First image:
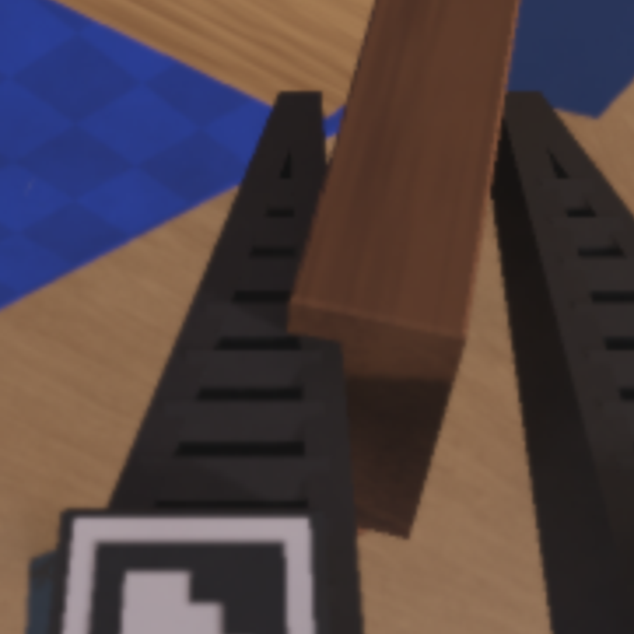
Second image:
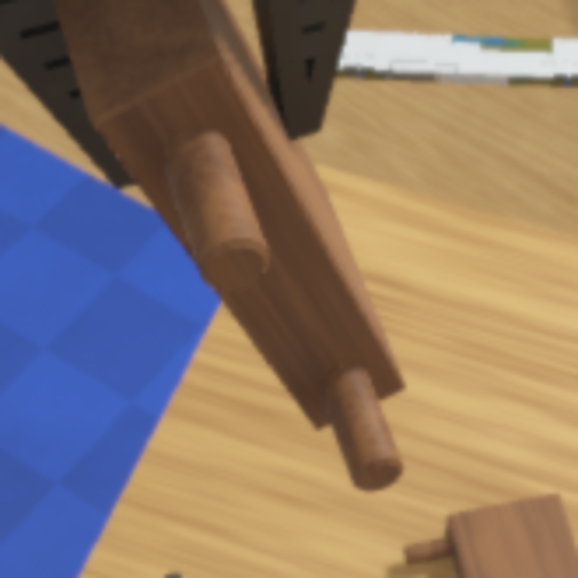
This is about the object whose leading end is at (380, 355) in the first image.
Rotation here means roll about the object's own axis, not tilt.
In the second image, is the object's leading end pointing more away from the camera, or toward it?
toward
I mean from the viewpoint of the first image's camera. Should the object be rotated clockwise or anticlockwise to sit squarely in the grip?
anticlockwise
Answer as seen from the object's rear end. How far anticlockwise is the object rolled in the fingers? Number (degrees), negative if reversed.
-15
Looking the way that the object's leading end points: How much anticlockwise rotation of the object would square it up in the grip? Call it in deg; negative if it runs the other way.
15
